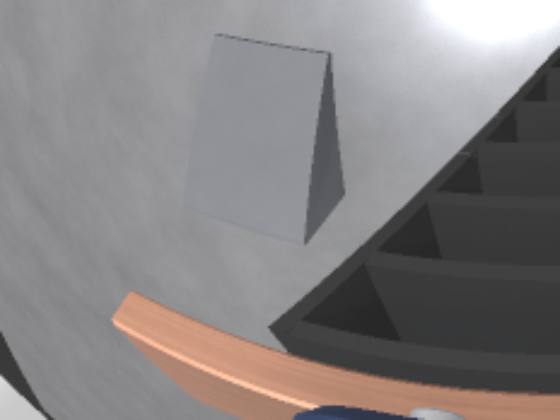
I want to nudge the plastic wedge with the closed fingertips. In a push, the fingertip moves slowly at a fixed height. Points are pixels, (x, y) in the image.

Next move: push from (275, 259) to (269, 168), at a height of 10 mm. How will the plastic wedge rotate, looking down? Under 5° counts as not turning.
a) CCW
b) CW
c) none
c
